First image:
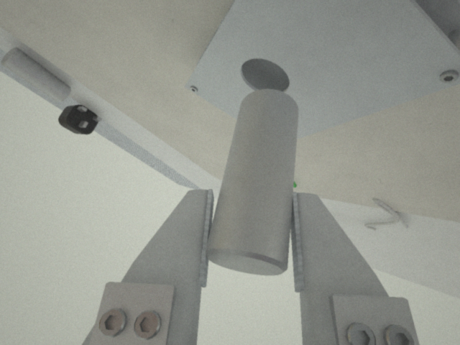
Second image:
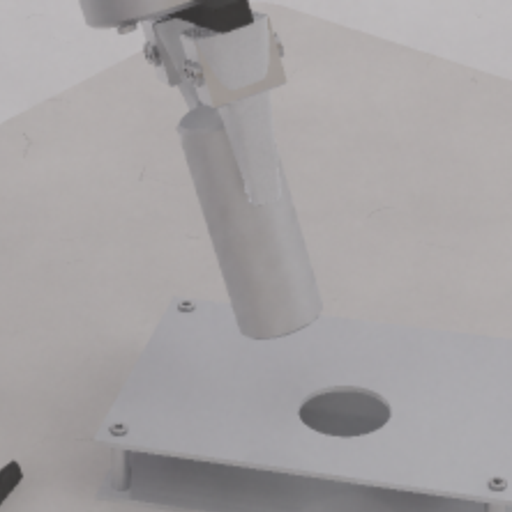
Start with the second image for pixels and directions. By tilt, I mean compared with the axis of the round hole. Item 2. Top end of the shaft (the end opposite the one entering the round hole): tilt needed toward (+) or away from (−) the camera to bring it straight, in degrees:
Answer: 7°
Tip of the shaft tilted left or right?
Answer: Right
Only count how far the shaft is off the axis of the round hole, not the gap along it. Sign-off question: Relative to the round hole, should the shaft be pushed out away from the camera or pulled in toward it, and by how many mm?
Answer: In toward the camera, 5 mm
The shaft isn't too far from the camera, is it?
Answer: Yes, it is.
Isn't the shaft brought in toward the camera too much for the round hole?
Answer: No
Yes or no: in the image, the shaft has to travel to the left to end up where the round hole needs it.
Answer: No
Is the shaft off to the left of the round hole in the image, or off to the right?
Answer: It's off to the left.
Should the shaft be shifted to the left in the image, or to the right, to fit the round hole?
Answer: It should be shifted to the right.
